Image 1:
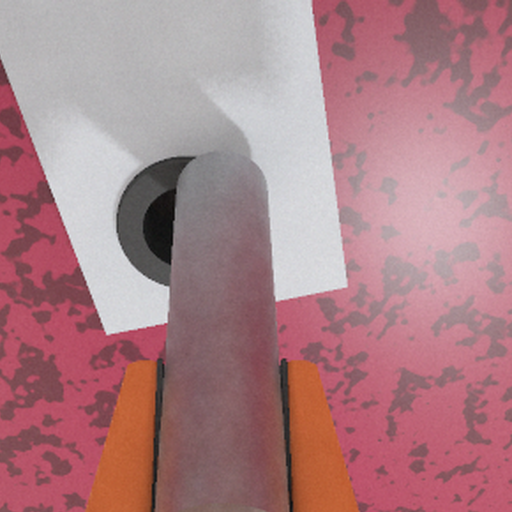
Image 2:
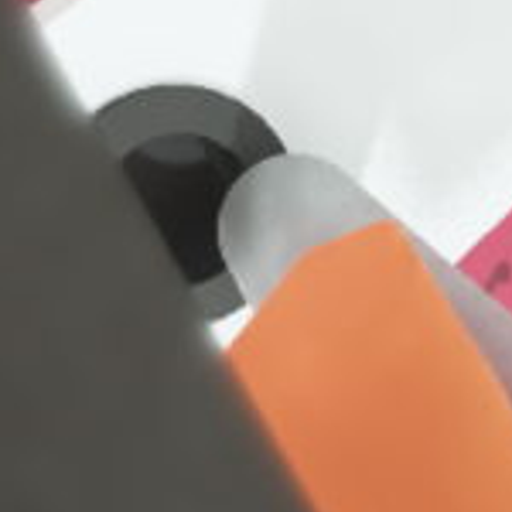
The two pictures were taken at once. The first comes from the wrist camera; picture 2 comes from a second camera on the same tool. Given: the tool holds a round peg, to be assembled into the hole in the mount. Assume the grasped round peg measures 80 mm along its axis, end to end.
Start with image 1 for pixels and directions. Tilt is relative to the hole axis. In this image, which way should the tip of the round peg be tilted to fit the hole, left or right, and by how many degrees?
Left, 2 degrees

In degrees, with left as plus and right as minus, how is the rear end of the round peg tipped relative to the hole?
+2°

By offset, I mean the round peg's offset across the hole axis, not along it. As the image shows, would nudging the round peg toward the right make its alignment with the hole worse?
Yes

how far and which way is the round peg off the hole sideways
7.3 mm right

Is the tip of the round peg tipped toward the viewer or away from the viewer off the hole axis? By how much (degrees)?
8 degrees toward

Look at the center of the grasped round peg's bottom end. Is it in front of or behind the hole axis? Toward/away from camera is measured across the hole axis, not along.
in front
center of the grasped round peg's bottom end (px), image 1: [222, 192]
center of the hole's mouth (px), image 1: [187, 229]
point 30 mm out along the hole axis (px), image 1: [186, 307]
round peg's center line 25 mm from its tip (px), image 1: [222, 272]
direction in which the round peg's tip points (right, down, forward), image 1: [0.00, -0.76, 0.65]
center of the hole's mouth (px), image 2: [180, 211]
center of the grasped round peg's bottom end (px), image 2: [294, 227]
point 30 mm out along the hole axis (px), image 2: [260, 273]
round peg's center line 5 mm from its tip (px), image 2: [303, 238]
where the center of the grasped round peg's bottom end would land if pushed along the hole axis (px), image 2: [281, 219]
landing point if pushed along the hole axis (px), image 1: [221, 182]

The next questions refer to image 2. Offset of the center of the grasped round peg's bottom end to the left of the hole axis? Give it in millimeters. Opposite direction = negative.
-12.3

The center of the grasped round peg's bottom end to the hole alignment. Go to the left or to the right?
left
